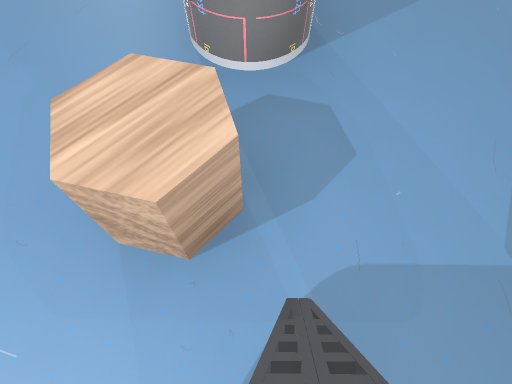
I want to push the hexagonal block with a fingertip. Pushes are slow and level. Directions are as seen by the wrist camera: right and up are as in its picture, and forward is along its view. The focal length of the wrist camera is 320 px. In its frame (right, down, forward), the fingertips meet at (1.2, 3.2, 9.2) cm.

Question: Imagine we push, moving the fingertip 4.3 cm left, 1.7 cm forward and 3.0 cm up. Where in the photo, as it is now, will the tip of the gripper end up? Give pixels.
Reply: (164, 198)

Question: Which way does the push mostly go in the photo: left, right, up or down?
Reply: left

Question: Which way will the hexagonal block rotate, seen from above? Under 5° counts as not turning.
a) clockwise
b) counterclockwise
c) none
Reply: a
